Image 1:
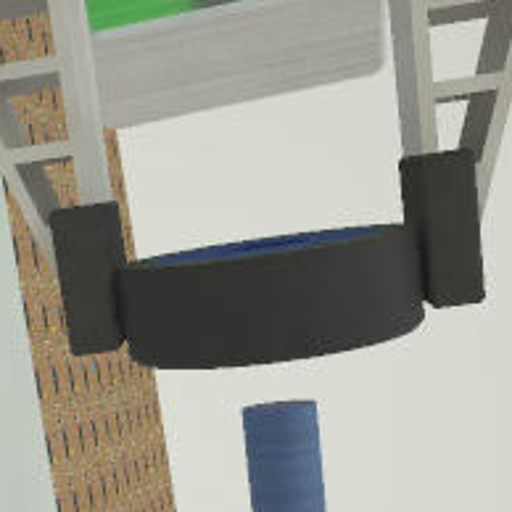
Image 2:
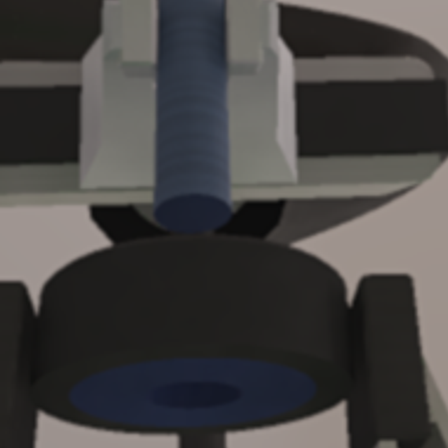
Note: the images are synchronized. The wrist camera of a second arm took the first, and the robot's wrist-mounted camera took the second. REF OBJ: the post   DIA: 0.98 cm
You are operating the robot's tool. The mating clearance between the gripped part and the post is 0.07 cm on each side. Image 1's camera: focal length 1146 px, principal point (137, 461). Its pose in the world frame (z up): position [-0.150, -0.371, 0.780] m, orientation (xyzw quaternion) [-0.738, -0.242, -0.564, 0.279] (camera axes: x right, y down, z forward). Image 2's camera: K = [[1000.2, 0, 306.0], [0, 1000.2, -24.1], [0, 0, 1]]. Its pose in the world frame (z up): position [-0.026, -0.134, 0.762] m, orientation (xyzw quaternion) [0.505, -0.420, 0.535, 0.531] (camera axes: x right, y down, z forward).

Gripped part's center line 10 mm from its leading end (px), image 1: (265, 261)
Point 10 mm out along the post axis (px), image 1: (271, 329)
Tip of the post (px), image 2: (192, 213)
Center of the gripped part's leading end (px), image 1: (274, 340)

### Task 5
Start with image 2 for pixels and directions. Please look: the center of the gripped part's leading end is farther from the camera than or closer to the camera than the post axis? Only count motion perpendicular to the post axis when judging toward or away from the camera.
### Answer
Farther

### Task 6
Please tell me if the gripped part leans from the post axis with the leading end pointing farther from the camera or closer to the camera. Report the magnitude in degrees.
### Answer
5° closer

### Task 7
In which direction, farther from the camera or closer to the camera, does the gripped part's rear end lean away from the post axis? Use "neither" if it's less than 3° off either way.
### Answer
Farther
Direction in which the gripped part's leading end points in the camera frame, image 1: [0.14, 0.96, 0.23]
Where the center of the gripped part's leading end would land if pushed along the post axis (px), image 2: (195, 229)
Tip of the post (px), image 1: (278, 405)
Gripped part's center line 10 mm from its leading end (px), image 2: (194, 377)
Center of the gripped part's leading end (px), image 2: (195, 293)
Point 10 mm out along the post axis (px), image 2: (193, 289)
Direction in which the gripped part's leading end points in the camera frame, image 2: [-0.05, -0.79, 0.61]

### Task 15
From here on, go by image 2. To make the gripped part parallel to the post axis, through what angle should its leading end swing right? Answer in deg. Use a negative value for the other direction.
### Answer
-1
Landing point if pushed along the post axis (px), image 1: (281, 408)

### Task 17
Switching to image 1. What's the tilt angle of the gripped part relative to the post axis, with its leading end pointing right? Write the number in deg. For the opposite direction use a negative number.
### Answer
1

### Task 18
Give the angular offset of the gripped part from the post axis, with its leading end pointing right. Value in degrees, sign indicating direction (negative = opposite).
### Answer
1
